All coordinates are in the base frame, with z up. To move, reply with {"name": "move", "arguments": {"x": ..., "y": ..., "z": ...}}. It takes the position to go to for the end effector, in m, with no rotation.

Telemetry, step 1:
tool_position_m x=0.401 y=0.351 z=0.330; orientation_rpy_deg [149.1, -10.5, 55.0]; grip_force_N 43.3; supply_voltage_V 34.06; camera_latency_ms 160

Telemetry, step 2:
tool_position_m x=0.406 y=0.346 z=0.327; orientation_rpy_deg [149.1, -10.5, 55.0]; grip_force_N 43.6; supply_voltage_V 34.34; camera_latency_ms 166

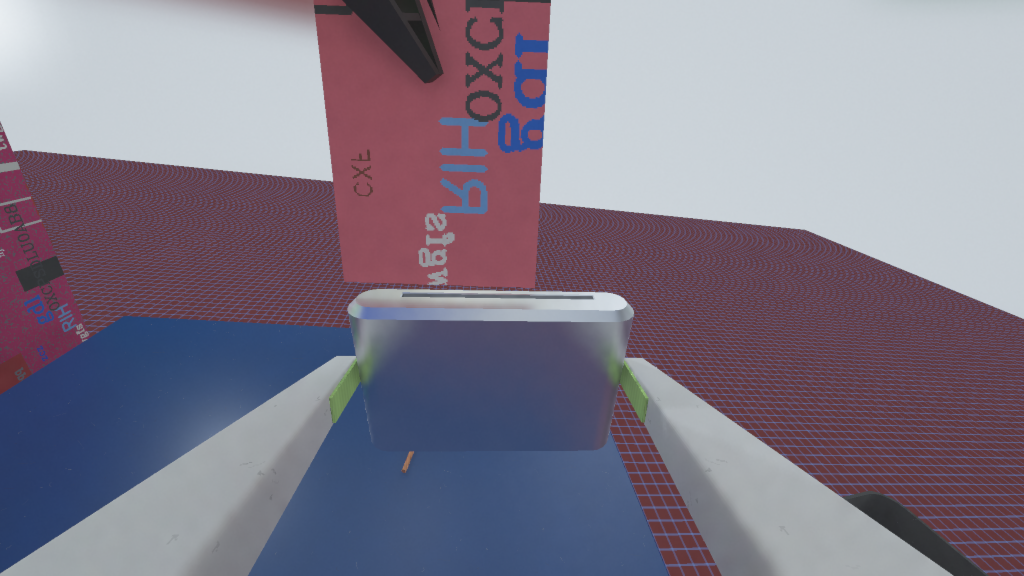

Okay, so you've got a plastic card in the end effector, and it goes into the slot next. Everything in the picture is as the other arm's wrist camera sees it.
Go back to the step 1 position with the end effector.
{"name": "move", "arguments": {"x": 0.401, "y": 0.351, "z": 0.330}}
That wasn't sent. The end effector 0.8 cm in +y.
{"name": "move", "arguments": {"x": 0.406, "y": 0.354, "z": 0.327}}
